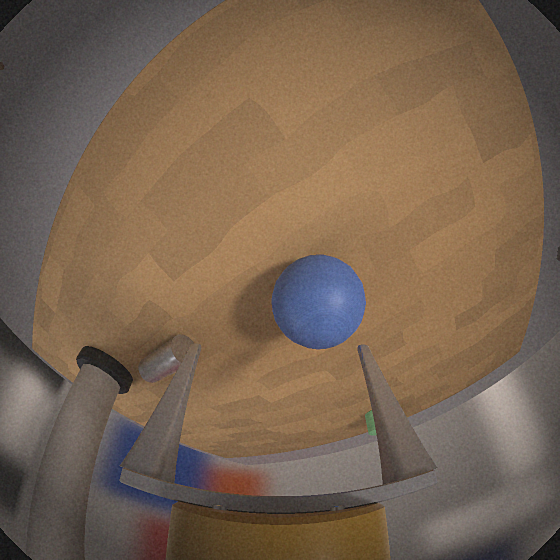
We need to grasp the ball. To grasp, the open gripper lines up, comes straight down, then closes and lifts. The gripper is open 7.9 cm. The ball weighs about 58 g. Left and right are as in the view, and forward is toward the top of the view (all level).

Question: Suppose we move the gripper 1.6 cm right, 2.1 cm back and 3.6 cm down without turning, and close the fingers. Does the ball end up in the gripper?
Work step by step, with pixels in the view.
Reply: Open fingertips: [243, 326] and [360, 325]
Their height above the table: 2.9 cm
Way in: clear.
The fingers overlap it by 2.1 cm from their tips.
They meet a corner or a slope.
That's too steep for friction to hold.
Answer: No.
